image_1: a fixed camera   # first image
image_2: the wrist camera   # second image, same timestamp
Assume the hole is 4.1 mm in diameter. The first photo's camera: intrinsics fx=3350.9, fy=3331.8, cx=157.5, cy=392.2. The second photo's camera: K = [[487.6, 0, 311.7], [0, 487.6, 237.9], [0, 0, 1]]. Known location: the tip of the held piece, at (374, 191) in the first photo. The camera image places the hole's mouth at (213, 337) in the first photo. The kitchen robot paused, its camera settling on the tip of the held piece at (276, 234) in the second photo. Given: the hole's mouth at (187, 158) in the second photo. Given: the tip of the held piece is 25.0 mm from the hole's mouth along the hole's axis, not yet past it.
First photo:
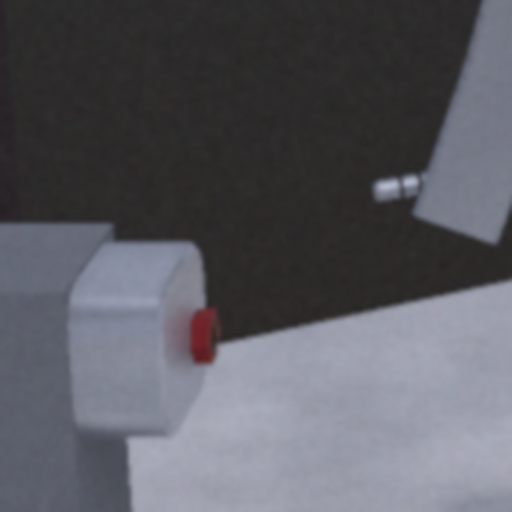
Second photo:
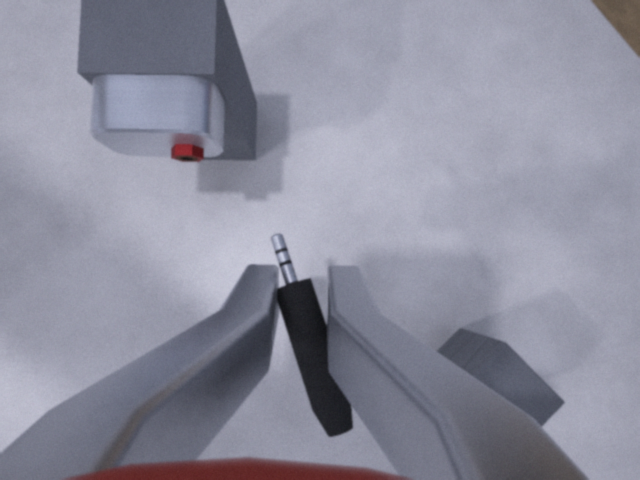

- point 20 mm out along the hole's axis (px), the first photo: (325, 338)
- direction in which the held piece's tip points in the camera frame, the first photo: [-0.98, 0.18, -0.07]
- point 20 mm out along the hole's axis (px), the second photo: (184, 222)
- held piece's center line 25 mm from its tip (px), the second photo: (305, 324)
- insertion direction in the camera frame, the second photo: [0.01, -1.00, 0.09]
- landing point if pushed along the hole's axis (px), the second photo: (278, 143)
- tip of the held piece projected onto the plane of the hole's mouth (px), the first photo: (238, 191)
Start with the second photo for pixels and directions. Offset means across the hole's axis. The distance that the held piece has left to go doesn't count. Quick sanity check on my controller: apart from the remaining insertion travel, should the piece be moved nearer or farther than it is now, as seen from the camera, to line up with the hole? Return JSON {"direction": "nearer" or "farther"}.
{"direction": "farther"}
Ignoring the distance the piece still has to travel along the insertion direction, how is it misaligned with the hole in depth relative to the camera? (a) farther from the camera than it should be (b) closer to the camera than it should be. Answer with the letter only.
b
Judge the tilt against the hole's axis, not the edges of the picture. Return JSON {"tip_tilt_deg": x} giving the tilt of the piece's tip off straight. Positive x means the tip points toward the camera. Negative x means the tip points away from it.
{"tip_tilt_deg": -8}
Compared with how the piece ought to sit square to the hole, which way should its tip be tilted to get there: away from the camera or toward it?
Toward it
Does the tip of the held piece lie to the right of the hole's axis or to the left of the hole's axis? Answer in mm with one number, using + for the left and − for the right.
-25.7
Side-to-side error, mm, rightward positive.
25.7 mm
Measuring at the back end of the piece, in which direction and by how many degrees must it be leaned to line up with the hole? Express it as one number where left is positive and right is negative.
+18°
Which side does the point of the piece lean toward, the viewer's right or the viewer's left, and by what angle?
The viewer's left, 18°
